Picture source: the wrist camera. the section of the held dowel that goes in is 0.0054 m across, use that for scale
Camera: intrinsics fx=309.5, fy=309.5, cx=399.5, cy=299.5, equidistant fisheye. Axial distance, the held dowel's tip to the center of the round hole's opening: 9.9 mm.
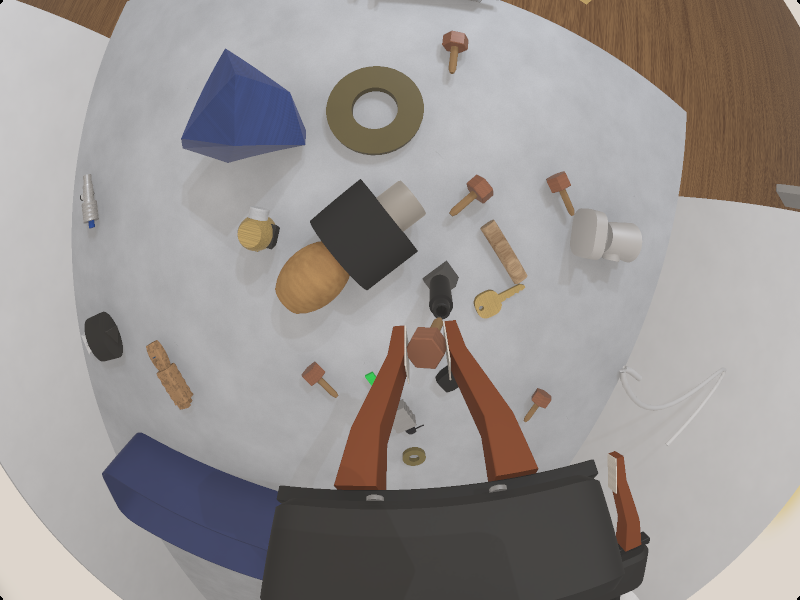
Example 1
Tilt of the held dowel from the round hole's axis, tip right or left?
Right
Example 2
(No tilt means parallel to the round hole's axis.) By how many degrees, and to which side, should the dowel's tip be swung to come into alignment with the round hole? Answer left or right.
13 degrees, left
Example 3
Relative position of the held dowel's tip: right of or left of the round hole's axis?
Left
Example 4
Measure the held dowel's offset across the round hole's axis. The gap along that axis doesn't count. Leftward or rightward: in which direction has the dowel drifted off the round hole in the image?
Leftward
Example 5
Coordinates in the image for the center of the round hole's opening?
(441, 311)
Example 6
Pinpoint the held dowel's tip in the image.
(439, 320)
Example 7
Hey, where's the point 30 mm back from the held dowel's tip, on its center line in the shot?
(424, 351)
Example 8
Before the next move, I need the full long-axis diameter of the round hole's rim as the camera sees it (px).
12 px
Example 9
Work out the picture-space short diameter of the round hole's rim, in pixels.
11 px
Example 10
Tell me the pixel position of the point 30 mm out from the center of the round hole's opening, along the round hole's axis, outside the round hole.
(442, 339)
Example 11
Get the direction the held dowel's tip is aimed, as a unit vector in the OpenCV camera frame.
[0.32, -0.40, 0.86]
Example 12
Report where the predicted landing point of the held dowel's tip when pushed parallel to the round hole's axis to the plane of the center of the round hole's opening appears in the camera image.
(439, 311)
